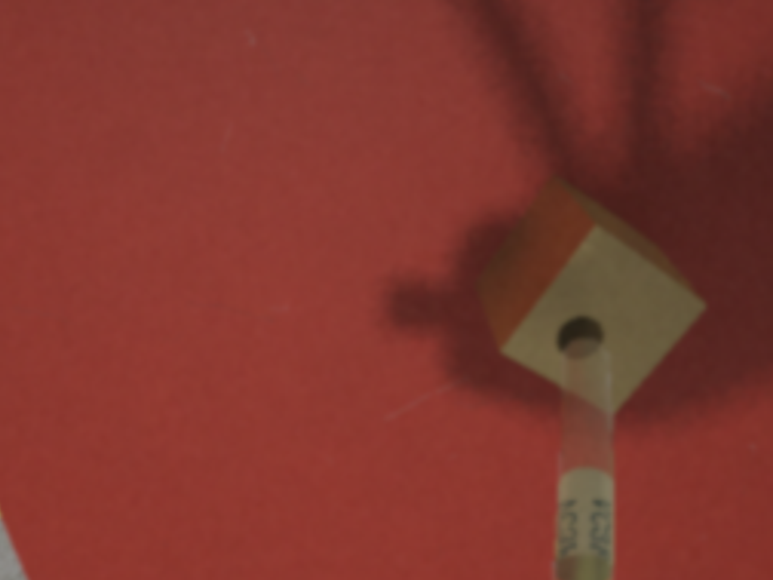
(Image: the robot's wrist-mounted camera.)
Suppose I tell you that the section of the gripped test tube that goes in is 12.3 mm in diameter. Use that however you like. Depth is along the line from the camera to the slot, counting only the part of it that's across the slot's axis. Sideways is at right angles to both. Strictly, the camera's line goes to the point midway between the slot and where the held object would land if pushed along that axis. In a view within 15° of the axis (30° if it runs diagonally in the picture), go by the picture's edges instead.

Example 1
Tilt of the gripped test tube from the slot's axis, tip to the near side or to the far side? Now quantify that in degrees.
0°
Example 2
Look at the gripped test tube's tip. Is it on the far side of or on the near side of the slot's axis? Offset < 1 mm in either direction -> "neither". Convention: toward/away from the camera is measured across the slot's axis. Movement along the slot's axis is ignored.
Near side
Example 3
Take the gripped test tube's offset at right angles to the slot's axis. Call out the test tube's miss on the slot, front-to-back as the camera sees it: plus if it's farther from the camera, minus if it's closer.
-6 mm
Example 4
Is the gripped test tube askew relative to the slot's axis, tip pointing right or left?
Right
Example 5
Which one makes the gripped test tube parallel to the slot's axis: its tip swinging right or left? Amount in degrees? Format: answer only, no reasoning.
Left, 17°
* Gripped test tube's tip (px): (585, 355)
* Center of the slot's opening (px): (580, 338)
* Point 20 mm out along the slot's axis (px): (600, 376)
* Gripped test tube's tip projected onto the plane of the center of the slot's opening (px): (569, 324)
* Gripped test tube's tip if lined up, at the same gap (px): (596, 369)
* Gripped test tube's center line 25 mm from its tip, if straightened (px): (614, 410)
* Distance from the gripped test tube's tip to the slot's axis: 6 mm
